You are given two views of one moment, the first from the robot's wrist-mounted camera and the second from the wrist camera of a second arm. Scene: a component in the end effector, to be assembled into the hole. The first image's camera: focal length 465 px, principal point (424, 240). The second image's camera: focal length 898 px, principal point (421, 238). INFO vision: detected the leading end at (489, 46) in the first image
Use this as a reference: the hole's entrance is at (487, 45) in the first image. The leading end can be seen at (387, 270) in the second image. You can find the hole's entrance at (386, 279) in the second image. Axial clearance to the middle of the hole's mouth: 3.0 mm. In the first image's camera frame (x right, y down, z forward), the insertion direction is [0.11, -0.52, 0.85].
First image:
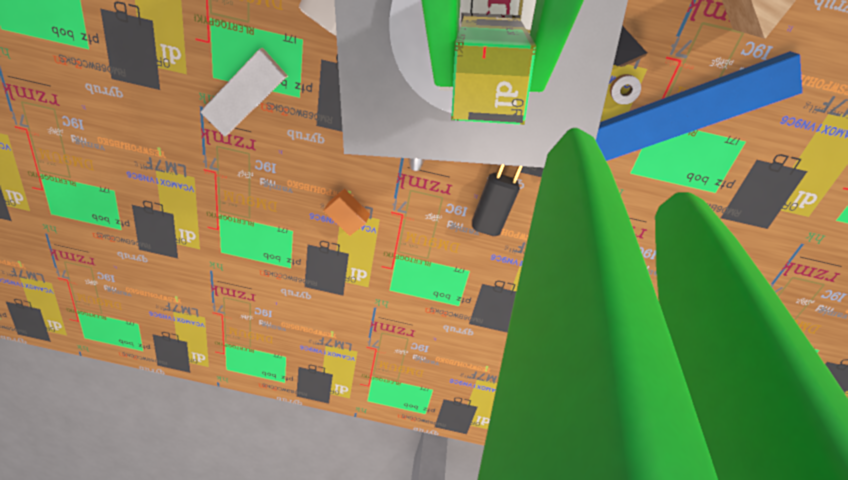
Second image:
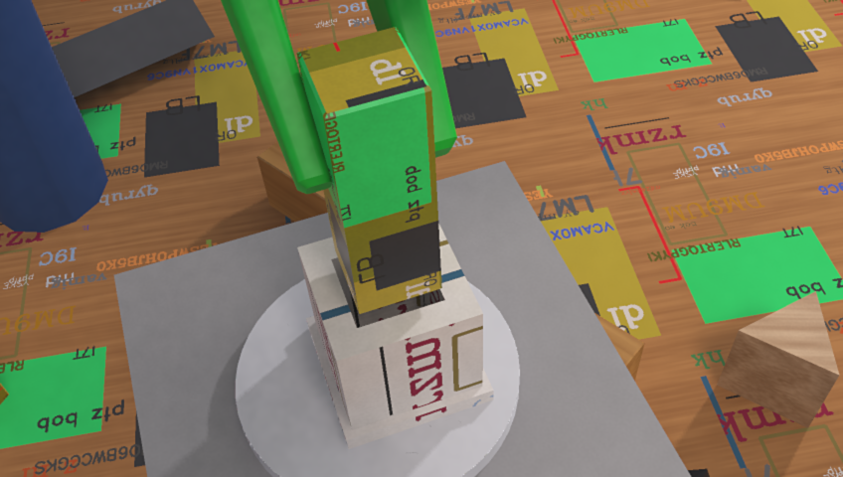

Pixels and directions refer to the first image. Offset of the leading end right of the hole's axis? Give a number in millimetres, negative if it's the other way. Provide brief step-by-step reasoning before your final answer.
Leading end at (489, 46), hole at (487, 45)
Gap along the axis ≈ 3.0 mm
Pushed straight in, it lands at (489, 45)
Its miss has a component of 1.2 px right
Scale that way ≈ 2.86 px/mm
Offset = 1.2 / 2.86 = 0.4 mm
Answer: 0.4
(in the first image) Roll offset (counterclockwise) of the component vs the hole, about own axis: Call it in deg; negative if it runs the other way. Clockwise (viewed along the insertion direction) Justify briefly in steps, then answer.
Across its leading end, its midline runs from (463, 45) to (514, 48)
Matched to the hole, that would run from (463, 45) to (514, 48)
So it's rolled about 0°
Answer: 0
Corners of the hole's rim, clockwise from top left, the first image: (461, 12), (520, 15), (513, 76), (457, 73)
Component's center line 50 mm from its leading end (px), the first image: (491, 79)
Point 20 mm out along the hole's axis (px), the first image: (488, 55)
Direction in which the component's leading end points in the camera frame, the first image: [0.11, -0.52, 0.85]
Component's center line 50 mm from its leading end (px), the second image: (365, 98)
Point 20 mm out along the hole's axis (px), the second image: (379, 220)
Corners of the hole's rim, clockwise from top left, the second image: (331, 259), (414, 234), (445, 300), (356, 328)
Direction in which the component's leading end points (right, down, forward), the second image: [0.05, 0.64, 0.77]
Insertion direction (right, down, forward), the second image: [0.05, 0.64, 0.77]
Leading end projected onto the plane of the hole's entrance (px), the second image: (388, 278)
